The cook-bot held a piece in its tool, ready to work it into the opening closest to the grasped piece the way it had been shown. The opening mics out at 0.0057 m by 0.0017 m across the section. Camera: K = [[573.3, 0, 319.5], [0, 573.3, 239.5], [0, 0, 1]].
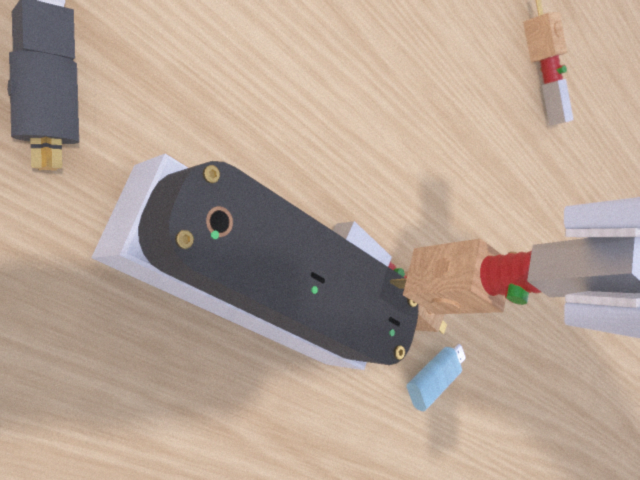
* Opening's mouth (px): (394, 321)
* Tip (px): (395, 284)
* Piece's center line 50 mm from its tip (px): (546, 270)
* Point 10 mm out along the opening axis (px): (419, 323)
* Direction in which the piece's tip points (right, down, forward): [-0.63, 0.12, 0.77]
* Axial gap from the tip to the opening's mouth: 3 mm
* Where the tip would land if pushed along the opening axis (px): (388, 284)
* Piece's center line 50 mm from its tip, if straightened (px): (550, 283)
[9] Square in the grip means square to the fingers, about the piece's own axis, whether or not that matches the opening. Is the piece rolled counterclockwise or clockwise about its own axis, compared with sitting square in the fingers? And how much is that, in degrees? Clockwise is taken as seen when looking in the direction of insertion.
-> Clockwise, 26°
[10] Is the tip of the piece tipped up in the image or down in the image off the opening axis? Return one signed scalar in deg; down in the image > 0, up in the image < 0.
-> 4
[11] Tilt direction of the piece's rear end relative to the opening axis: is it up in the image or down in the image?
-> Up
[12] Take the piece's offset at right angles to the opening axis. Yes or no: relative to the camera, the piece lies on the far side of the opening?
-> No
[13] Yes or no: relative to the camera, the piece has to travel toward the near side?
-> No
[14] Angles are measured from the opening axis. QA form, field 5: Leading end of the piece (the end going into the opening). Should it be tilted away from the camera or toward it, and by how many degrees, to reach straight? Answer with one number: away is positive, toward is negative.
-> -2°
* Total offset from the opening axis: 12 mm
